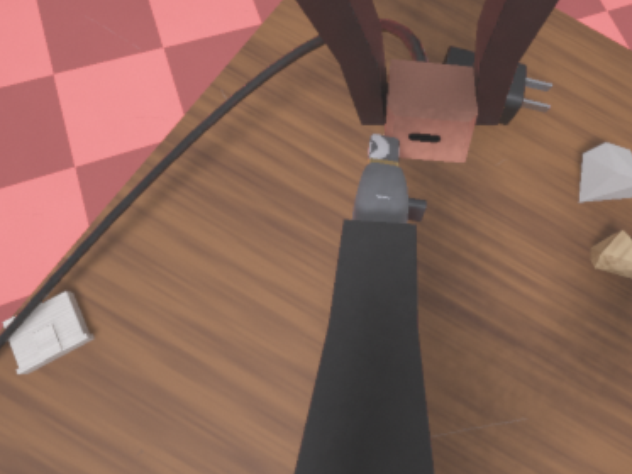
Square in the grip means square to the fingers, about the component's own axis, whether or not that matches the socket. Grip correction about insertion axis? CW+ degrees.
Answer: -7°
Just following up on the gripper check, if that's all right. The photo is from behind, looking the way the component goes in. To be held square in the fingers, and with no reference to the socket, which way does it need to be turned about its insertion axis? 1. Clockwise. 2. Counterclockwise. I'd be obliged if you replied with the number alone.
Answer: 2
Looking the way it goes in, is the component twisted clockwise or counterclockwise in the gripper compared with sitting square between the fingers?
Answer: It's twisted clockwise in the gripper.
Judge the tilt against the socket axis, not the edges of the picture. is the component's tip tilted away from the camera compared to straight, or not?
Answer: yes
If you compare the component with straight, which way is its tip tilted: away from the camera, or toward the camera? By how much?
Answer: Away from the camera, 4 degrees
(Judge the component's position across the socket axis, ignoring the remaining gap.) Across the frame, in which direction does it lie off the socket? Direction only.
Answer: left
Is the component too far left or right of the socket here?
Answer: left
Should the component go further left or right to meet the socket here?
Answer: right
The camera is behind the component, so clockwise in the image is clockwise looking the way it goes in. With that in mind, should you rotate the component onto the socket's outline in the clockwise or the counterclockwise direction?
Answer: Rotate it in the counterclockwise direction.
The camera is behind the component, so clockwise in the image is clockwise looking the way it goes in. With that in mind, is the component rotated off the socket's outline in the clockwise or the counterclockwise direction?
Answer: It's rotated off in the clockwise direction.
